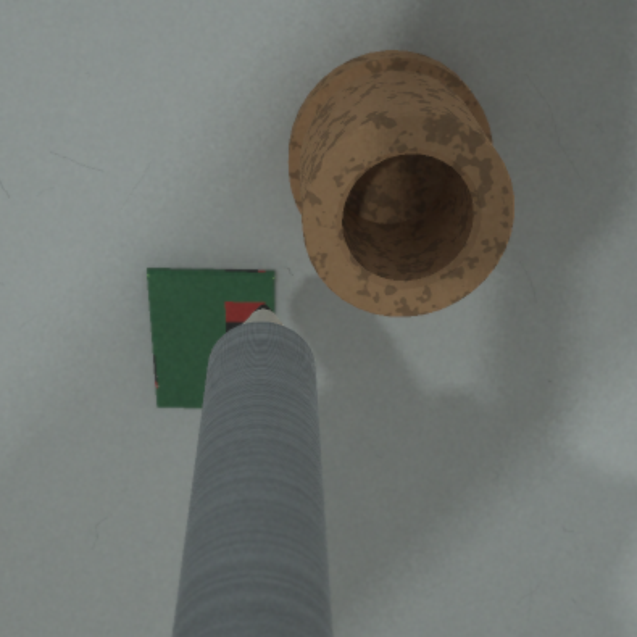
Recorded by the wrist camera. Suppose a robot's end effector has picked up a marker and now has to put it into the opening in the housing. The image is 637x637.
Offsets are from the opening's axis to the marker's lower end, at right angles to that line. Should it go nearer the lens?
Yes

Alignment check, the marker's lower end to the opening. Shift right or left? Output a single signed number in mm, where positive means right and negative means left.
25

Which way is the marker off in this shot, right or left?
It's off to the left.
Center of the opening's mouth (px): (408, 222)
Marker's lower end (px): (263, 308)
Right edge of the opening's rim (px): (474, 213)
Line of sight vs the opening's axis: 22°
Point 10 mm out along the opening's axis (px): (416, 246)
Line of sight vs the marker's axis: 26°
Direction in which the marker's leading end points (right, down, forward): [-0.02, -0.57, 0.82]
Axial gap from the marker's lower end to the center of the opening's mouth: 7 mm
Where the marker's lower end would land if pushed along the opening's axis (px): (264, 288)
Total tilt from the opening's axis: 0°
